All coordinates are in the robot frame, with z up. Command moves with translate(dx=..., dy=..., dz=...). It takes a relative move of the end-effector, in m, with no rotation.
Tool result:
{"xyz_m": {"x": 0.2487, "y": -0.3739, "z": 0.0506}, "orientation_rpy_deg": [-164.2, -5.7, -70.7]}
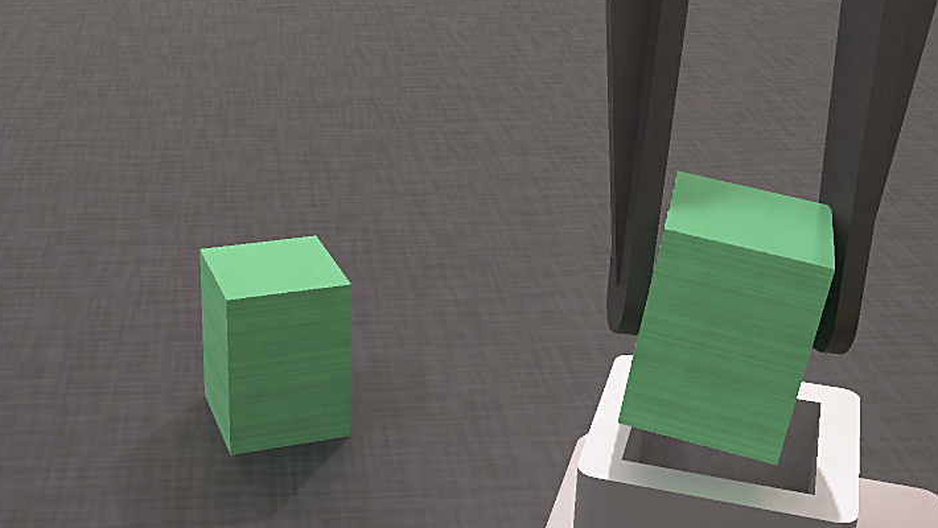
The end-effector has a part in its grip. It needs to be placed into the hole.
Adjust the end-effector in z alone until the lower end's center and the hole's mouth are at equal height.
translate(dx=0.0000, dy=0.0000, dz=-0.0041)

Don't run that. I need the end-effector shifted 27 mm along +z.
translate(dx=0.0000, dy=0.0000, dz=0.0270)
